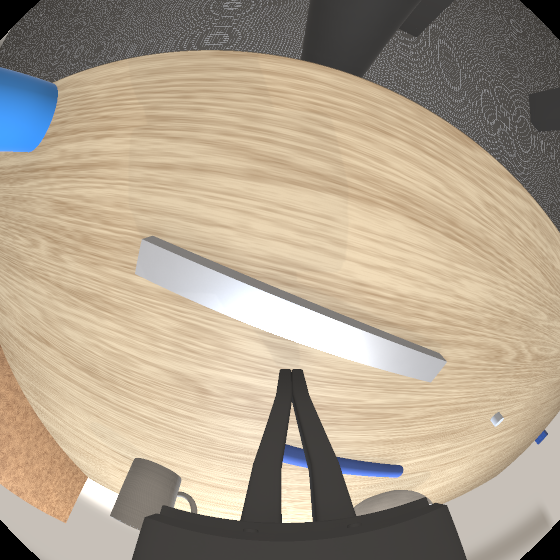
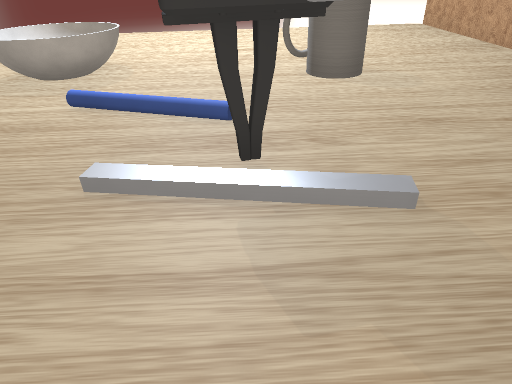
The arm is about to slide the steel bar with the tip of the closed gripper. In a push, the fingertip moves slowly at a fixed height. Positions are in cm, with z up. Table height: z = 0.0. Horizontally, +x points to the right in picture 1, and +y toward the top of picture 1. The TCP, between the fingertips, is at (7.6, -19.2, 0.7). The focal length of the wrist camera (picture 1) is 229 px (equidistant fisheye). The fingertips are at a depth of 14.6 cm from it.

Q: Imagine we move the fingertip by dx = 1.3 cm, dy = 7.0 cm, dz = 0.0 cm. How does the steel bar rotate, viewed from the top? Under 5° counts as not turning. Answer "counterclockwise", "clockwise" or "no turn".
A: clockwise
